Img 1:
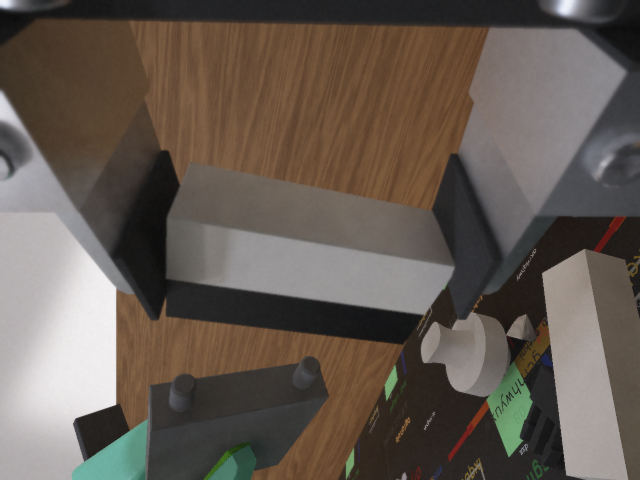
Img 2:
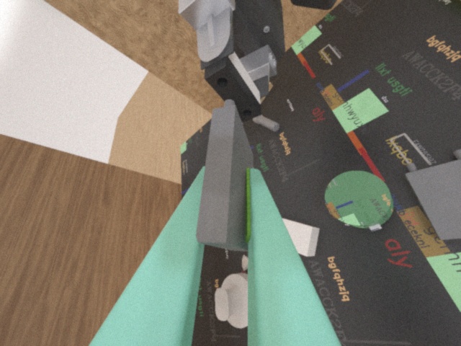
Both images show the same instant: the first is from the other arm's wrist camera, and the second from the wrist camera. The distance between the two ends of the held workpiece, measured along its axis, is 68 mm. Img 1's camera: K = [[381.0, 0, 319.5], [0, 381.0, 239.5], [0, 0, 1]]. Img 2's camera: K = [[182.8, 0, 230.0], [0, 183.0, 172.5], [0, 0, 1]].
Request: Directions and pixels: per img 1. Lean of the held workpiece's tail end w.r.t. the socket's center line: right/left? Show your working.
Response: Tip at (252, 373)
50 mm back along its center line: (222, 446)
If it were straight, that would be at (229, 453)
The difference has a component of 8.8 px left
At about 3.09 px/mm, that's 8.8 / 3.09 = 2.8 mm
Its tail end leans asin(2.8 / 50) = 3° that way, so its tip points right
Final answer: Left
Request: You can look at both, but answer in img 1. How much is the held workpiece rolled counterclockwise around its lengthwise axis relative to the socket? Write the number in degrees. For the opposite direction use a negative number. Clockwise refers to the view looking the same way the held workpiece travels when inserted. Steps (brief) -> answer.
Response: Across its tip, its midline runs from (171, 385) to (320, 362)
Matched to the socket, that would run from (173, 363) to (323, 381)
So it's rolled about 16° clockwise
Final answer: -16
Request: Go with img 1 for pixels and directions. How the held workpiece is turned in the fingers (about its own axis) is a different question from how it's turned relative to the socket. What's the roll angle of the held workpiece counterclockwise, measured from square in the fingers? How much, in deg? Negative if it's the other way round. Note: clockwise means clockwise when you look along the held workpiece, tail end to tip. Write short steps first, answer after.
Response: Across its tip, its midline runs from (171, 385) to (320, 362)
Square in the fingers, that would run from (177, 410) to (310, 344)
So it's rolled about 18° counterclockwise
Final answer: 18
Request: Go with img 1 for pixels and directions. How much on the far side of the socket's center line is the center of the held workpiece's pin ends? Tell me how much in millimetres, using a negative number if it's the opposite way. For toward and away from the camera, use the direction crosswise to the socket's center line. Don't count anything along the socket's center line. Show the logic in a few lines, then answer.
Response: Img 1: tip at (252, 373), socket at (292, 301)
Img 2: tip at (237, 122), socket at (236, 99)
Let g be the gap along the axis, d the offset away from img 1's camera, and s the offset to the right in img 1
s ≈ -3.6 mm
In img 1 it looks 19.2 mm out along the axis: 0.66 g - 0.75 d - 0.03 s = 19.2
In img 2 it looks 12.8 mm out along the axis: 0.69 g + 0.49 d + 0.53 s = 12.8
Solving: g = 24.2 mm, d = -4.1 mm
Final answer: -4.1
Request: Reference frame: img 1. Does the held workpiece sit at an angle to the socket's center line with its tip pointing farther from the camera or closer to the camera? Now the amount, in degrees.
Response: 2° closer
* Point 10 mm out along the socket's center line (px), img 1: (282, 329)
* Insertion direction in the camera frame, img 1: [0.26, -0.74, -0.63]
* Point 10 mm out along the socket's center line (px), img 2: (236, 110)
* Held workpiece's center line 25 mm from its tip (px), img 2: (235, 159)
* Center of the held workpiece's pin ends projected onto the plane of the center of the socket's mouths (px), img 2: (236, 92)
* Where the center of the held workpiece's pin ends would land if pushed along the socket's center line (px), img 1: (270, 311)
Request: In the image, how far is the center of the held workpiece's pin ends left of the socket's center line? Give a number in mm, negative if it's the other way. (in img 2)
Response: -0.6
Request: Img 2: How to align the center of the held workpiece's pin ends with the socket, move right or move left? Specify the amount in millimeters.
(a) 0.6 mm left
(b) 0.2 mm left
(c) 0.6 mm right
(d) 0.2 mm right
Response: a
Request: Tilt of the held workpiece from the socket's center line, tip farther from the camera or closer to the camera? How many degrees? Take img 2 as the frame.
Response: 1° farther
